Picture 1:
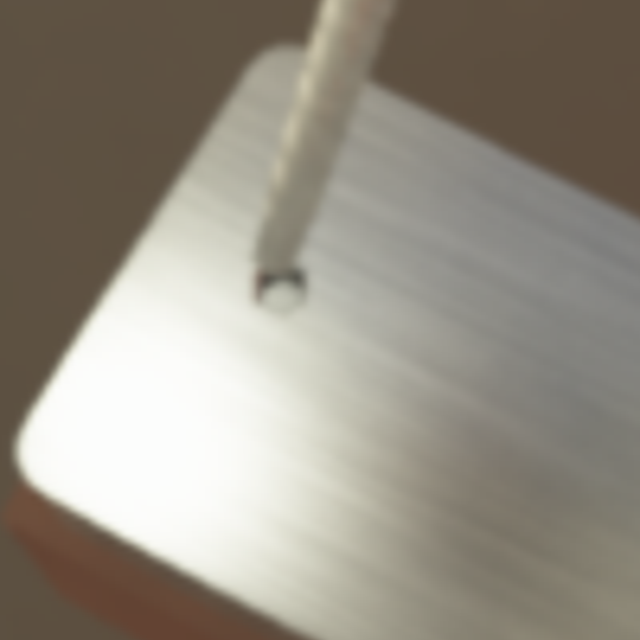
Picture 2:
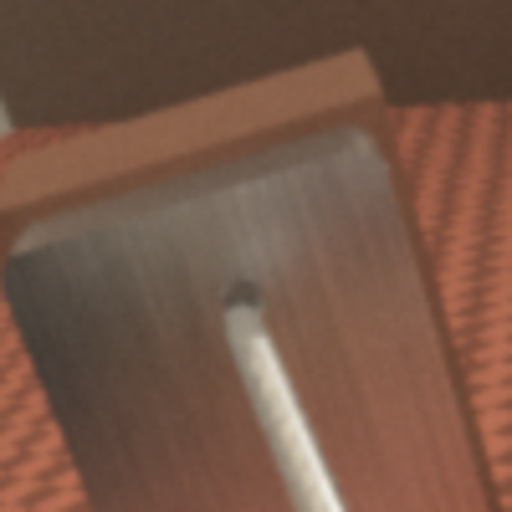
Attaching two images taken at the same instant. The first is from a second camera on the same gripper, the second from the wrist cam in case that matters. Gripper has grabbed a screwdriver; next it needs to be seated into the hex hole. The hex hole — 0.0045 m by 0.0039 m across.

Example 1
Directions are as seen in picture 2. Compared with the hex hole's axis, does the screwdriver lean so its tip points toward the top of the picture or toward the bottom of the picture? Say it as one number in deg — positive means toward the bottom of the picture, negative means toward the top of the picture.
-5
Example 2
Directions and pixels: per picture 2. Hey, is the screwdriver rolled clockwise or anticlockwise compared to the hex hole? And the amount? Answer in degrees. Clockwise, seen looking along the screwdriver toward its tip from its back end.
Can't tell exactly from this view: probably between 34° clockwise and 3° clockwise. I'd look again from closer, or from another side.
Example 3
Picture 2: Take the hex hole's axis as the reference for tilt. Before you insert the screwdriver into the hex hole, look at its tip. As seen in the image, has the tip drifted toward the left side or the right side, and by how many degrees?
The left side, 8 degrees
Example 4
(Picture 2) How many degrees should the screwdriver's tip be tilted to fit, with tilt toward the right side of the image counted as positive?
8°
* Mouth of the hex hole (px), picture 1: (280, 287)
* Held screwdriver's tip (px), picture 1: (275, 254)
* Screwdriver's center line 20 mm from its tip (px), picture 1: (308, 153)
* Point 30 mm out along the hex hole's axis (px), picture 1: (260, 153)
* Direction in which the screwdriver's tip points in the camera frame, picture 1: [-0.29, 0.46, 0.84]
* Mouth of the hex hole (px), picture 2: (241, 301)
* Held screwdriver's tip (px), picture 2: (241, 321)
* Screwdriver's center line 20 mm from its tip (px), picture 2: (272, 393)
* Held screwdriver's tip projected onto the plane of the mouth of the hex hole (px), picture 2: (241, 301)
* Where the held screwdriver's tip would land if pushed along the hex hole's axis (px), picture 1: (280, 286)
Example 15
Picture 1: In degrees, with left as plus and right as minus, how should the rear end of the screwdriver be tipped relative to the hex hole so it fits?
+10°
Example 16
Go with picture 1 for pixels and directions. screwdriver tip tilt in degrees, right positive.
-10
